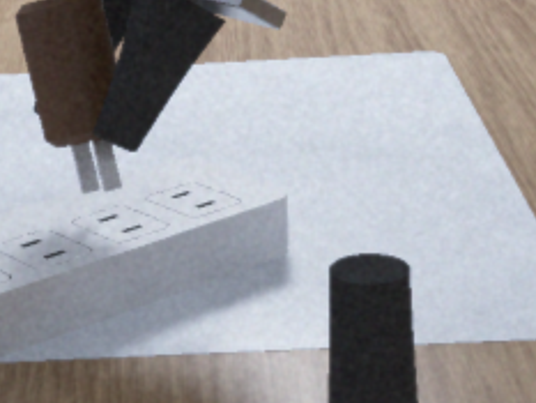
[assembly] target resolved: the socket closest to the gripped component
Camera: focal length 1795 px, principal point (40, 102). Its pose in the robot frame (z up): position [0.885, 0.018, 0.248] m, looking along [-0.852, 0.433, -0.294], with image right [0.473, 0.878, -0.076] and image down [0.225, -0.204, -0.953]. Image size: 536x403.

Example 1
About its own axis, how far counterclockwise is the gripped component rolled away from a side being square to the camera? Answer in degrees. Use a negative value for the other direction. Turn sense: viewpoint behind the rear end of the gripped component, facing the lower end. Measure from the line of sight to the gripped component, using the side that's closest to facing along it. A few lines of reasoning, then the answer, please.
Across its lower end, its midline runs from (94, 193) to (110, 188)
Square to the camera, that would run from (92, 193) to (111, 188)
So it's rolled about 33° counterclockwise
So: +33

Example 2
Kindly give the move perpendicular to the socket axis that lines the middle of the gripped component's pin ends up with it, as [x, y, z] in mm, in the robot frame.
[5.6, 2.6, 0.0]

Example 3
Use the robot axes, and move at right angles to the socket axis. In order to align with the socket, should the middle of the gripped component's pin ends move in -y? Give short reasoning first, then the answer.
Move right ≈ 5.0 mm, along [0.49, 0.87, 0.00]
Move away from the camera ≈ -3.7 mm, along [-0.87, 0.49, 0.00]
y: 5.0 × 0.87 + -3.7 × 0.49 = 2.5 mm
So: no

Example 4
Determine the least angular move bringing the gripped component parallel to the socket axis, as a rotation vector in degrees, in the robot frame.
[-1, 18, 0]

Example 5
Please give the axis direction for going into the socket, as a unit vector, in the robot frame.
[0.00, 0.00, -1.00]

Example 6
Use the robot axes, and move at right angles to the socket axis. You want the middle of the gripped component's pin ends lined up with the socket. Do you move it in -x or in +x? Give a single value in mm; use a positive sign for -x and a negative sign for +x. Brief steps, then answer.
Move right ≈ 5.0 mm, along [0.49, 0.87, 0.00]
Move away from the camera ≈ -3.7 mm, along [-0.87, 0.49, 0.00]
x: 5.0 × 0.49 + -3.7 × -0.87 = 5.7 mm
So: -5.7

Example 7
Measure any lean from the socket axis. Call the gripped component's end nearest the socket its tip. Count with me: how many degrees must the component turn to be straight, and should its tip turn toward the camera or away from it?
15 degrees, away from the camera.

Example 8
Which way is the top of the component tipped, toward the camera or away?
away

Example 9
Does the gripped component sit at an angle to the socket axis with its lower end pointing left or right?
right

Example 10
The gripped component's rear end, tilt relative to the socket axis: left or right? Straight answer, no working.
left

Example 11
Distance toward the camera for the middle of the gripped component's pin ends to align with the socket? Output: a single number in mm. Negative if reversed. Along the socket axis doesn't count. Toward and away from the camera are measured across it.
+3.7
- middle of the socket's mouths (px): (120, 223)
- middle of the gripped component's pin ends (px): (102, 191)
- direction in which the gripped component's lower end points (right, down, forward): [0.23, 0.97, 0.03]
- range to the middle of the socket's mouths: 57.1 cm
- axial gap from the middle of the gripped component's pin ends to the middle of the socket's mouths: 10.0 mm
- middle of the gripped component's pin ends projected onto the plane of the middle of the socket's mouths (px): (104, 220)
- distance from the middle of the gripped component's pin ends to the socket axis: 6.2 mm
